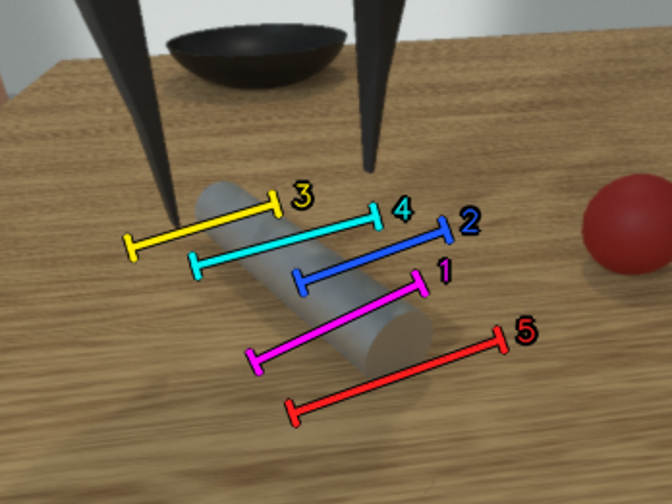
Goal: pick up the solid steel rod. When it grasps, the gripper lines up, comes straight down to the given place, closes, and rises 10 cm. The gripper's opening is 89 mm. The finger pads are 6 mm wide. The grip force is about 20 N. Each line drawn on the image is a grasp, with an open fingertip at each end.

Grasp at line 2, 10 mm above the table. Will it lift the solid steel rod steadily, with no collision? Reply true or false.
false
